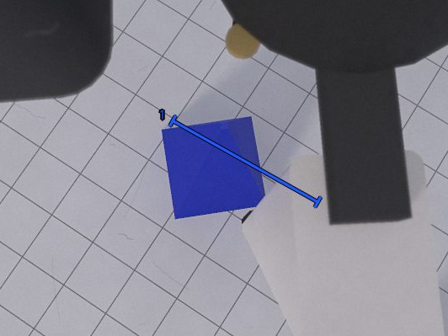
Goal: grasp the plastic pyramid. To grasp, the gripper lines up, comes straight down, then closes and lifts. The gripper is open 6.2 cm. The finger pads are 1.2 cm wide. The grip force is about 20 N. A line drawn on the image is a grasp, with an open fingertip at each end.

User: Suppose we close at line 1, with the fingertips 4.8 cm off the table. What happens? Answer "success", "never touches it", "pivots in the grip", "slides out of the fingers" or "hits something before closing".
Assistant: success
